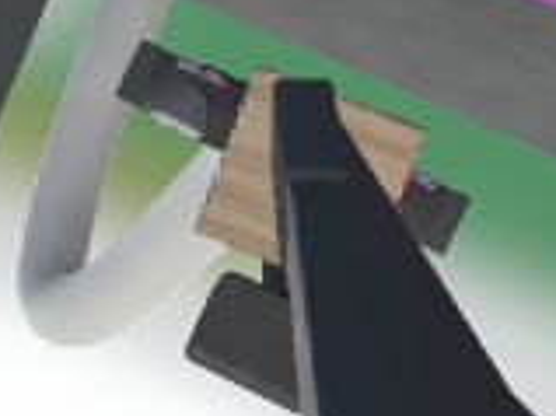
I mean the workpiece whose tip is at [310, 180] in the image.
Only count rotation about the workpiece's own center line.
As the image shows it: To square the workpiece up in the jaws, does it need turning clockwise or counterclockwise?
clockwise

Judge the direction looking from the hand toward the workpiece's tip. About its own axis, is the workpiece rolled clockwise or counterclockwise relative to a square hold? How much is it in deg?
5° clockwise

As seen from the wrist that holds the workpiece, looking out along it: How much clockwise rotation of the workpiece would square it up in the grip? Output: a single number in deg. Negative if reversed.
-5
